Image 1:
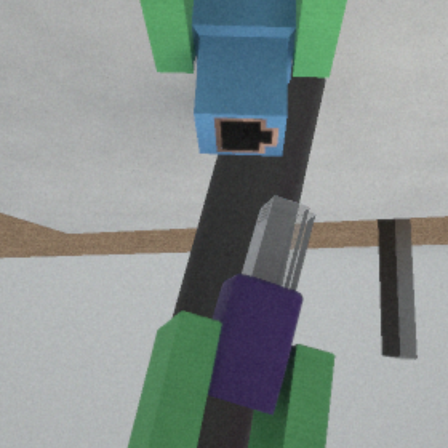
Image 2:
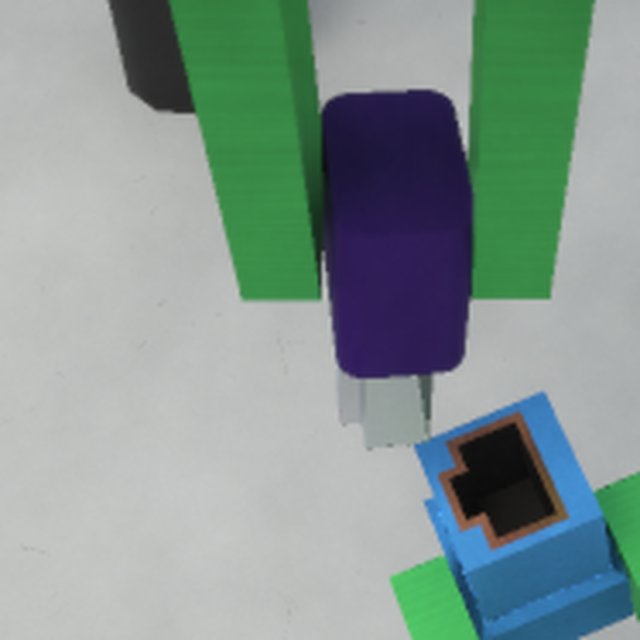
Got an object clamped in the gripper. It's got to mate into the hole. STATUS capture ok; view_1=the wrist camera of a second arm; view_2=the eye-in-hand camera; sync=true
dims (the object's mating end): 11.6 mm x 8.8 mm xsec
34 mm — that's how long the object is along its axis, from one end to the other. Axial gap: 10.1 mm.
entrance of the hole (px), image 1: (240, 136)
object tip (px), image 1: (284, 206)
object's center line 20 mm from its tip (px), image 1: (254, 315)
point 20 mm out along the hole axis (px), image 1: (236, 244)
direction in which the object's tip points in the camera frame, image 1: [0.28, -0.88, 0.38]
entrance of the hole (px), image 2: (506, 479)
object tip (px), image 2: (390, 402)
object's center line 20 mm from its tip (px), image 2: (393, 271)
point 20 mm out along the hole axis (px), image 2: (480, 392)
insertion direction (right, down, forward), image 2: [0.14, 0.47, 0.87]
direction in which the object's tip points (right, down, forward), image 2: [-0.06, 0.62, 0.78]
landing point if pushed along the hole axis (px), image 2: (407, 444)
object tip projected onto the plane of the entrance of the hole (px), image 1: (284, 157)
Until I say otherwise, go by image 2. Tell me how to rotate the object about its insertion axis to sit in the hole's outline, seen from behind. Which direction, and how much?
Counterclockwise, 12 degrees
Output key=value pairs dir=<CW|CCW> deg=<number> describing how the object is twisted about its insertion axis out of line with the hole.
dir=CW deg=12
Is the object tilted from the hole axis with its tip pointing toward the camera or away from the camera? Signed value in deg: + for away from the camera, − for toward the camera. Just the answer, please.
-6
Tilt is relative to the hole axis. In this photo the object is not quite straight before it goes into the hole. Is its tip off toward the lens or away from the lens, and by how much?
Toward the lens, 6°
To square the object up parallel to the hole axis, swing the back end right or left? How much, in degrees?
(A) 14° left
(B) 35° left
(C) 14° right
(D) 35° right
A
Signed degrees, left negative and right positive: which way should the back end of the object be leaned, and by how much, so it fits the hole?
-14°
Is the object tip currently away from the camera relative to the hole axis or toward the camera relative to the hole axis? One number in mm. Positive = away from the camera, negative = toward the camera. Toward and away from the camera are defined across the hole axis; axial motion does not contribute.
8.1
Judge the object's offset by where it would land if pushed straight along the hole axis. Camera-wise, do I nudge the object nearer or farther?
nearer
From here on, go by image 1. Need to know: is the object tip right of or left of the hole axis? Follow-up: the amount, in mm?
8.3 mm right
